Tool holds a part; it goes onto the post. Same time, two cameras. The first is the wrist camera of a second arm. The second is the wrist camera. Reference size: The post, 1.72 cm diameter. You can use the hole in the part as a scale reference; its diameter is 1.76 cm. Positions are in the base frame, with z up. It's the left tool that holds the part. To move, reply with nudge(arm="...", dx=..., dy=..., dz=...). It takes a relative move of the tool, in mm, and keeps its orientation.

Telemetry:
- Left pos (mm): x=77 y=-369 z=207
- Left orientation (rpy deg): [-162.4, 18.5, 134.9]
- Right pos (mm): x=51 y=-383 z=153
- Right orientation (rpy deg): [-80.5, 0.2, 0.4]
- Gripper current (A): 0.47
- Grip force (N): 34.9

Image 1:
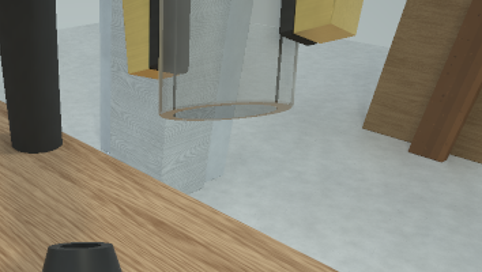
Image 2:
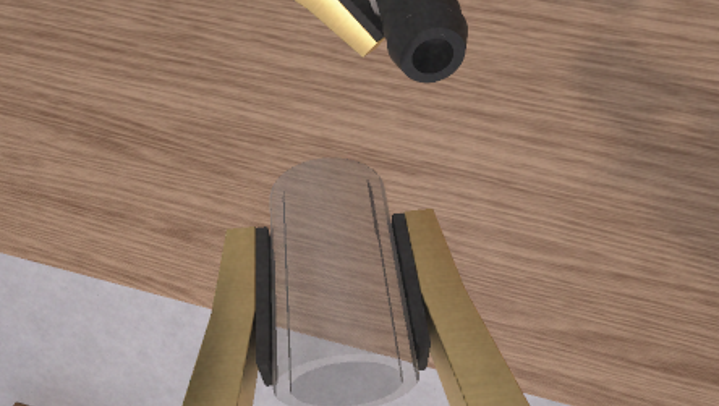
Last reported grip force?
34.9 N
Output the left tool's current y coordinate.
-369
